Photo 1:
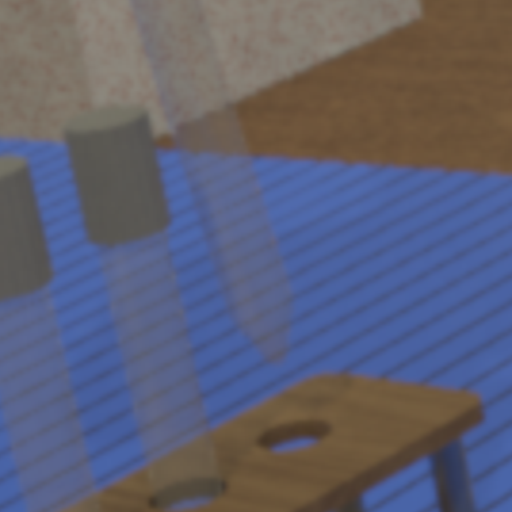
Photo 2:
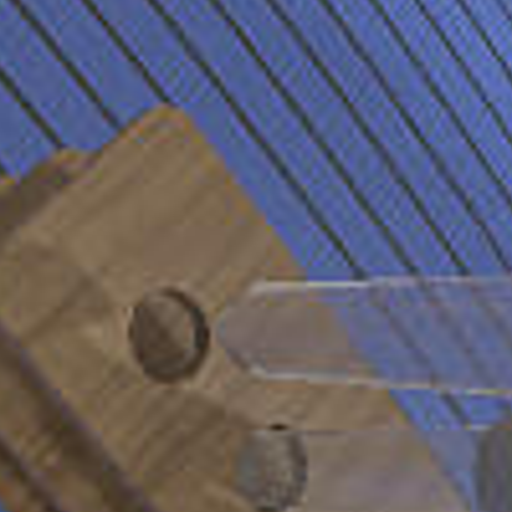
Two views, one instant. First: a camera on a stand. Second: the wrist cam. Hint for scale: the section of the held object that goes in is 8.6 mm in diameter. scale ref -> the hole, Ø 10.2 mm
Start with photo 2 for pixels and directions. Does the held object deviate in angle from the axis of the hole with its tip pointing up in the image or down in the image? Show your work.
Tip at (222, 329)
30 mm back along its center line: (414, 333)
If it were straight, that would be at (434, 299)
The difference has a component of 30.7 px down in the image
At about 12.66 px/mm, that's 30.7 / 12.66 = 2.4 mm
Its back end leans asin(2.4 / 30) = 5° that way, so its tip points up in the image
Answer: Up

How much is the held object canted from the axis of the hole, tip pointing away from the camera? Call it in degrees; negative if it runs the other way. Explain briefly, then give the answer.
Tip at (222, 329)
30 mm back along its center line: (414, 333)
If it were straight, that would be at (434, 299)
The difference has a component of 22.6 px towards the camera
At about 8.96 px/mm, that's 22.6 / 8.96 = 2.5 mm
Its back end leans asin(2.5 / 30) = 5° that way, so its tip points away from the camera
Answer: 5

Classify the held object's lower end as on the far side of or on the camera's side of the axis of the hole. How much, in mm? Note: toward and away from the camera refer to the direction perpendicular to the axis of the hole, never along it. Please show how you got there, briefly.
Photo 2: tip at (222, 329), hole at (170, 336)
Photo 1: tip at (278, 362), hole at (294, 434)
Let g be the gap along the axis, d the offset away from photo 2's camera, and s the offset downward in photo 2
s ≈ 0.0 mm
In photo 2 it looks 5.3 mm out along the axis: 0.54 g + 0.84 d = 5.3
In photo 1 it looks 9.7 mm out along the axis: 0.94 g - 0.35 d - 0.04 s = 9.7
Solving: g = 10.2 mm, d = -0.3 mm
Answer: Camera's side, 0.3 mm
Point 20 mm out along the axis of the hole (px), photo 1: (264, 294)
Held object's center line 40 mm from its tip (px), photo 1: (189, 77)
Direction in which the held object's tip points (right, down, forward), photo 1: [0.26, 0.94, 0.22]
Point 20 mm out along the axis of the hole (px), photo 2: (284, 320)
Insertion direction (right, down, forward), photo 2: [-0.47, 0.08, 0.88]
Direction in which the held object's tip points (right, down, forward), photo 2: [-0.41, -0.01, 0.91]
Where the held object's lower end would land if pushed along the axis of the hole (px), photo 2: (168, 337)
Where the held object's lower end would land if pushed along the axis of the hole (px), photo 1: (293, 434)
